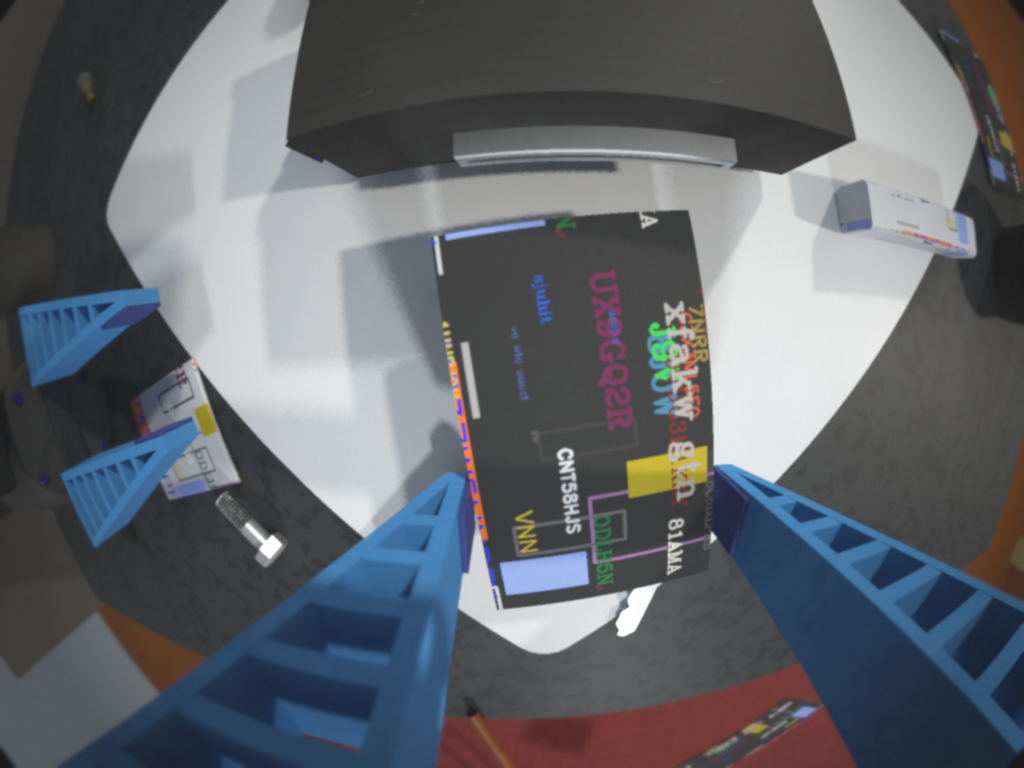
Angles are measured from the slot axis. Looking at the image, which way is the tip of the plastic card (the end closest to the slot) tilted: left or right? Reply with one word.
left
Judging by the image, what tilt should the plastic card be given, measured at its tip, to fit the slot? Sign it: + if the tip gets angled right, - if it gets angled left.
7°
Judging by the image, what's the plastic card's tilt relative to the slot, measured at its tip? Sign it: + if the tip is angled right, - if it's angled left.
-7°
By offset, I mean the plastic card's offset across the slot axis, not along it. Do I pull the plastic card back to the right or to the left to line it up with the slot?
right
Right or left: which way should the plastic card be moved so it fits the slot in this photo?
right
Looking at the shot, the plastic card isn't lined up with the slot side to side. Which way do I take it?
Right
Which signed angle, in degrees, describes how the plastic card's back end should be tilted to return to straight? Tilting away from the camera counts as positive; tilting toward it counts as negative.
+3°
